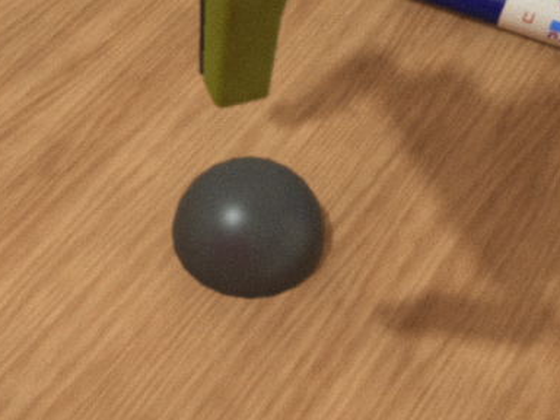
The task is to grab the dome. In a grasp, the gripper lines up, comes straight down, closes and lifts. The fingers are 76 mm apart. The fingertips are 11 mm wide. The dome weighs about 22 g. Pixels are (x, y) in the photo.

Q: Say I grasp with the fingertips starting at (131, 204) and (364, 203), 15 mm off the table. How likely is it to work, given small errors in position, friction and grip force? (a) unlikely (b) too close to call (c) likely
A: b
